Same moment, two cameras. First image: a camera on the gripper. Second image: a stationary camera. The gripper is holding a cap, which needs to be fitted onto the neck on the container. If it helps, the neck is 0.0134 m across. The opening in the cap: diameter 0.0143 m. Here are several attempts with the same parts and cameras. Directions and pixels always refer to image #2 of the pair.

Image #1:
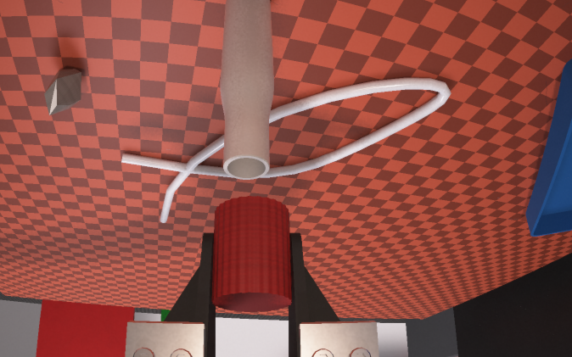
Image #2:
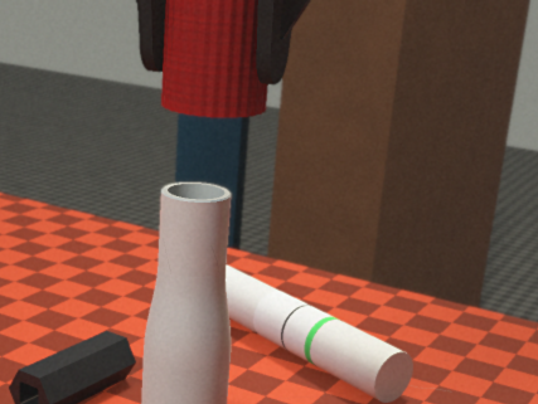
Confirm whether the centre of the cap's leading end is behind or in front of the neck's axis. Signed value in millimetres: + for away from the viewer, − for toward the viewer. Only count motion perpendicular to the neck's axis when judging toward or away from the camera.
2.2
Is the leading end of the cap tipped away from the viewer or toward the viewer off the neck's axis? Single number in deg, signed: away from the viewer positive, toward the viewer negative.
0
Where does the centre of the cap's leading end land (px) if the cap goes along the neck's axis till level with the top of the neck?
[208, 188]

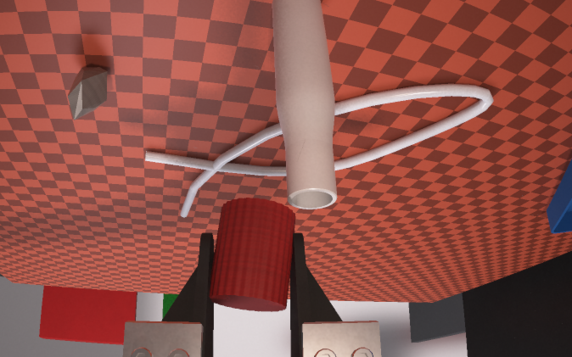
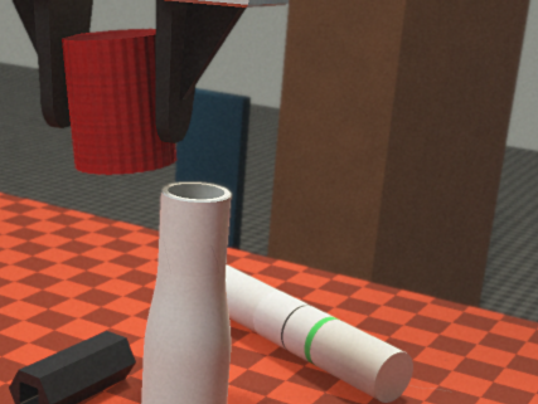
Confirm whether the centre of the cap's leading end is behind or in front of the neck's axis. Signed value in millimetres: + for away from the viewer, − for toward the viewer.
4.4
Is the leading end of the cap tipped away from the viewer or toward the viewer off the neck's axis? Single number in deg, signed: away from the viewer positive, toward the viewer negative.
-2
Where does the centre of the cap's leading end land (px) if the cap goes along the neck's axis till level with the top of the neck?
[125, 181]
